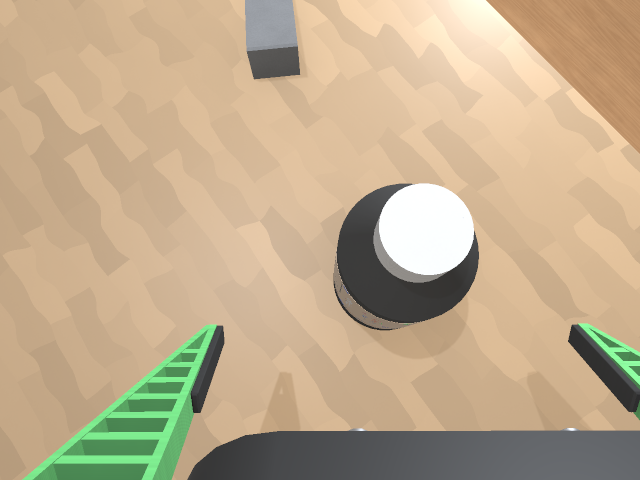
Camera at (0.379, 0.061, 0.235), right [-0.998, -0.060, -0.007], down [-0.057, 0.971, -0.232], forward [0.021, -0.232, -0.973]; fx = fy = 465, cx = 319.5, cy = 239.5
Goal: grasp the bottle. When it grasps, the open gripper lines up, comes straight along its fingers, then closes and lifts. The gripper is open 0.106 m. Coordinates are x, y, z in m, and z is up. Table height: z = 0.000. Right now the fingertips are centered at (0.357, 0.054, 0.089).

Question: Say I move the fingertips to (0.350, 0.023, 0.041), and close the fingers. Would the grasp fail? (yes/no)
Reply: no

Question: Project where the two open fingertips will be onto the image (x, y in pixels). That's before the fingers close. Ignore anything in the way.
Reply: (272, 262) and (523, 261)

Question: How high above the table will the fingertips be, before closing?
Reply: 0.041 m

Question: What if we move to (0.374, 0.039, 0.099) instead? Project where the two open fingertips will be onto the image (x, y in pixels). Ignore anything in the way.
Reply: (166, 276) and (524, 274)

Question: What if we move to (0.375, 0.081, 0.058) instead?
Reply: (184, 407) and (477, 407)

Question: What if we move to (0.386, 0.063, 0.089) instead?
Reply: (127, 356) and (475, 356)

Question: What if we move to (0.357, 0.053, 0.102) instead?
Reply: (214, 327) and (592, 326)

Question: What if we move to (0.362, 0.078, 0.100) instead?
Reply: (188, 418) and (577, 417)

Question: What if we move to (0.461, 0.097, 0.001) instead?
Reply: (36, 419) and (258, 419)

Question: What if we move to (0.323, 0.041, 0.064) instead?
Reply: (335, 305) and (626, 304)

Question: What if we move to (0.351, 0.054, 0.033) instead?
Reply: (266, 339) and (515, 338)
